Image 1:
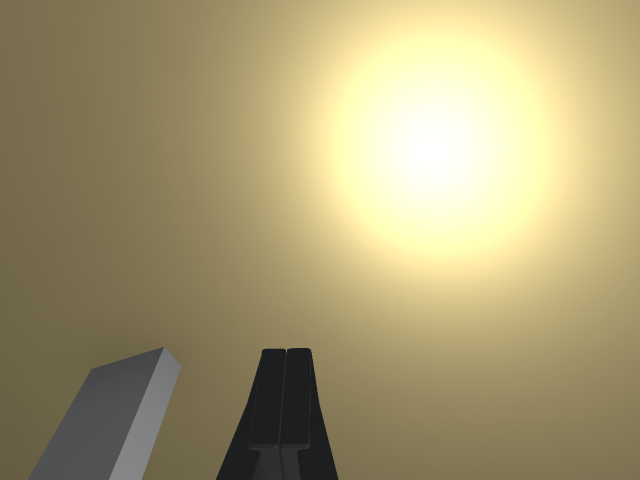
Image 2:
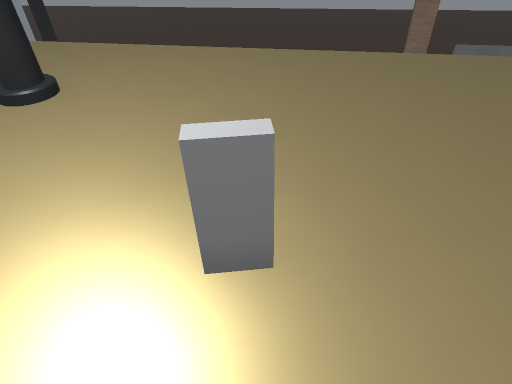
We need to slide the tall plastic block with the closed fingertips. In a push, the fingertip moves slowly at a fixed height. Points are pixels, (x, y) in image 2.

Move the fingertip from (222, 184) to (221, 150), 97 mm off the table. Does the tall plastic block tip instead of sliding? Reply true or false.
true
